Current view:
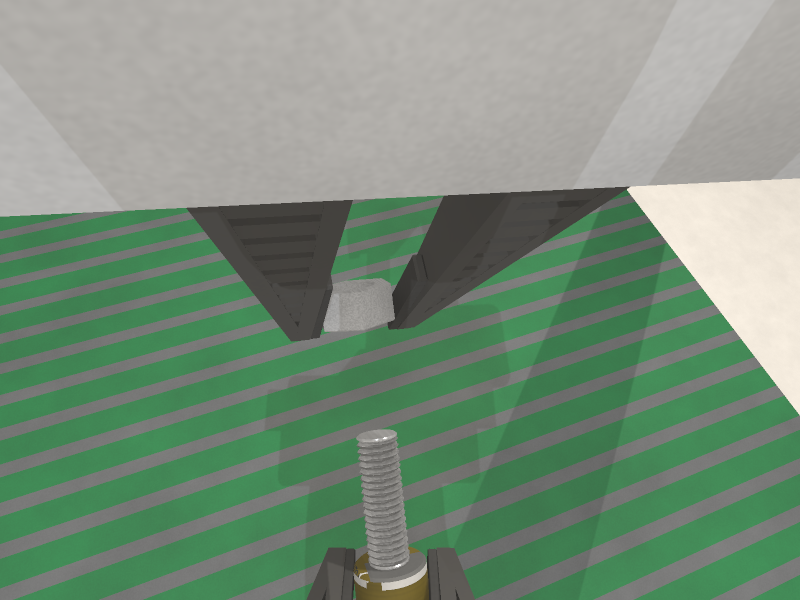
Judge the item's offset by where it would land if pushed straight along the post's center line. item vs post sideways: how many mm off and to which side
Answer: 1.9 mm, left
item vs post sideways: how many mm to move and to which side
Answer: 1.9 mm, right
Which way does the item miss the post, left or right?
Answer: left
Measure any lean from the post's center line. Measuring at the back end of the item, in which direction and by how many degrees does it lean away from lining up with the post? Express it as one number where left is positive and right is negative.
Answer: +2°
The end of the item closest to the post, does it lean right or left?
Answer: It leans right.
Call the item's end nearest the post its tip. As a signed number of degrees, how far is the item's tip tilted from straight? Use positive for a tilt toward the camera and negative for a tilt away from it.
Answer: -12°
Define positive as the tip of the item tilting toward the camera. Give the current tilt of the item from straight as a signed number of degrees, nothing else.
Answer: -12
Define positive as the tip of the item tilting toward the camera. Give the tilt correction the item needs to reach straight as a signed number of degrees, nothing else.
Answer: 12
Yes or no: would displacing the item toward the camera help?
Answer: No
